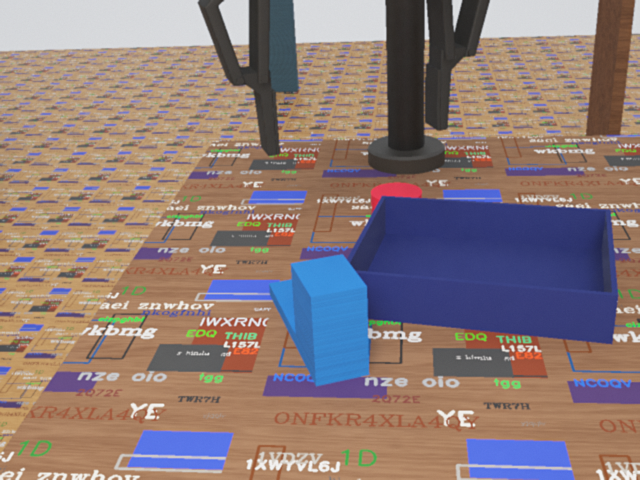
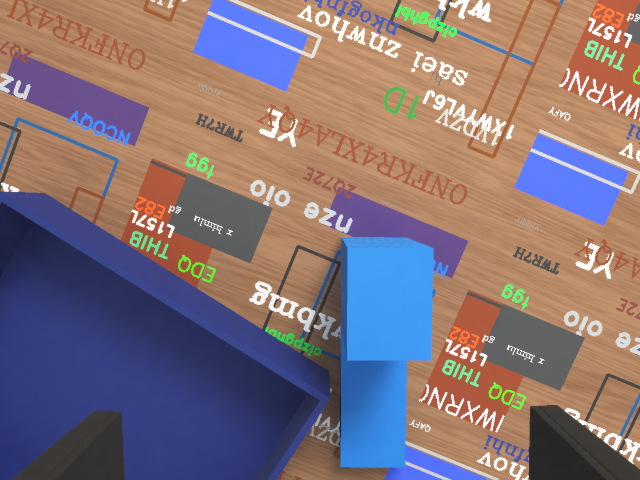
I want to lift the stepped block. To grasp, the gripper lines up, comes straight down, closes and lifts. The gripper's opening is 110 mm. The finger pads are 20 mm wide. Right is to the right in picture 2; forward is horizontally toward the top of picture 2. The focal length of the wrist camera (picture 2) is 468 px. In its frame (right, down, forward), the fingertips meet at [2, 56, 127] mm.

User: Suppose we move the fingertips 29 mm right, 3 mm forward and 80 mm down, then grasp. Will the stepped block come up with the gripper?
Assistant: No.

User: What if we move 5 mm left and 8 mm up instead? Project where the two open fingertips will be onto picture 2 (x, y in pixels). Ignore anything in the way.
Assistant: [92, 463] and [525, 458]

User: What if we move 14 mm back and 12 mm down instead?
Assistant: [142, 472] and [509, 468]

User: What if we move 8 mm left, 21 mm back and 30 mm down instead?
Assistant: [138, 462] and [463, 458]
